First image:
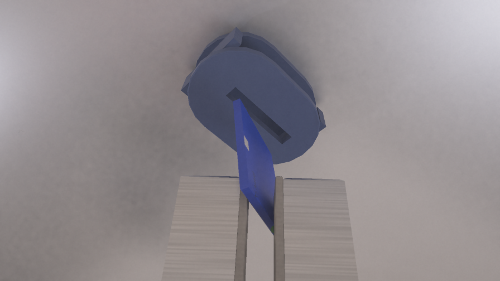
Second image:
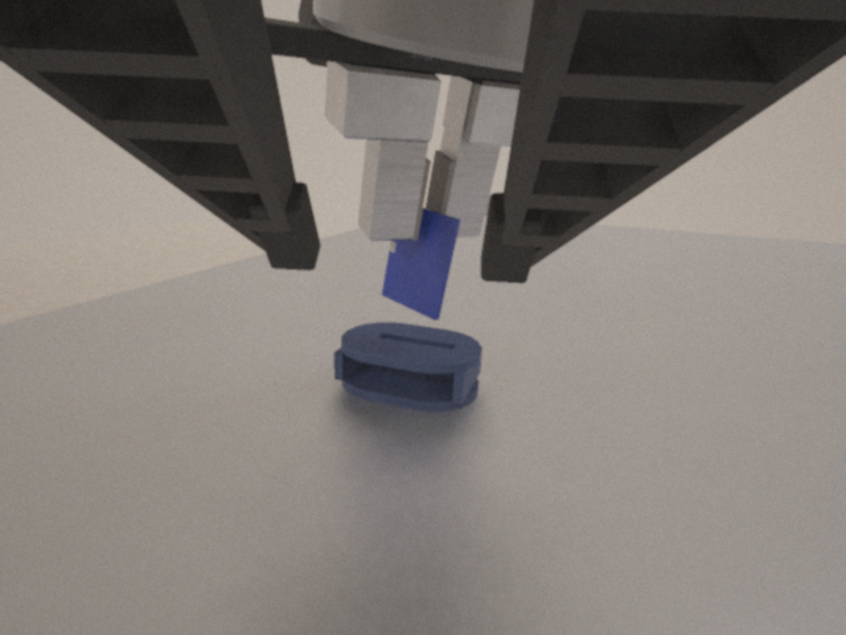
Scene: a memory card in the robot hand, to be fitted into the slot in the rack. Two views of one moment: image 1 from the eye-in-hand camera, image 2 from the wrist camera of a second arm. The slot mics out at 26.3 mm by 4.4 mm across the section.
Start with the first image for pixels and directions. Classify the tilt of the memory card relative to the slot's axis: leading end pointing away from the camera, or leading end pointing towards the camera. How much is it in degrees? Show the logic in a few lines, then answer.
If it were straight, the memory card would be seen about 35° from end-on
It's seen about 40° from end-on
Its back end leans 40 - 35 = 5° away from the camera, so its leading end points towards the camera
Final answer: Towards, 5 degrees
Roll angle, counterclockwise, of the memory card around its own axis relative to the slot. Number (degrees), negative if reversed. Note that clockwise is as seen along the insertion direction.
-22
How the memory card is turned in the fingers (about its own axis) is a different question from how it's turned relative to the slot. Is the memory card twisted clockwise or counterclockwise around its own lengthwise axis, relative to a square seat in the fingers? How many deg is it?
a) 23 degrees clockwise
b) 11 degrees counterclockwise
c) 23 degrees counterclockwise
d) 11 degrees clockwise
c
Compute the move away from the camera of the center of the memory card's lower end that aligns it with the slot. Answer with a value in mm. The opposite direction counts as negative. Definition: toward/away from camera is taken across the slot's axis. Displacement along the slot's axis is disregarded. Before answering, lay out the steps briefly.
The first image: leading end at (253, 129), slot at (260, 117)
The second image: leading end at (409, 307), slot at (416, 340)
Let g be the gap along the axis, d the offset away from the first image's camera, and s the offset to the right in the first image
s ≈ -1.8 mm
In the first image it looks 3.7 mm out along the axis: 0.54 g + 0.84 d + 0.01 s = 3.7
In the second image it looks 10.9 mm out along the axis: 0.93 g - 0.33 d + 0.15 s = 10.9
Solving: g = 11.1 mm, d = -2.7 mm
Final answer: 2.7
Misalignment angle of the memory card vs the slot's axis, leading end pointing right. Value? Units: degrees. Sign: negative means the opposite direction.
-7
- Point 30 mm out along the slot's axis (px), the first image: (257, 179)
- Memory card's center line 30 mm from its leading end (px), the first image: (264, 211)
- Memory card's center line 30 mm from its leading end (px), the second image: (426, 216)
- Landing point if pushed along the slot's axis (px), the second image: (408, 338)
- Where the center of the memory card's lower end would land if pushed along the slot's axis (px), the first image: (254, 109)
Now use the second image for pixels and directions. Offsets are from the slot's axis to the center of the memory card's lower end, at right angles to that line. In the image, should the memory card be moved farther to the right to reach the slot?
Yes
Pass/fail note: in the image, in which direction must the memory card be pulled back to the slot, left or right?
Right
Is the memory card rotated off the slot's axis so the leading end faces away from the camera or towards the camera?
Away
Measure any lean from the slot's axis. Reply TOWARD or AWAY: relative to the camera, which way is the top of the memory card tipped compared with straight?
TOWARD
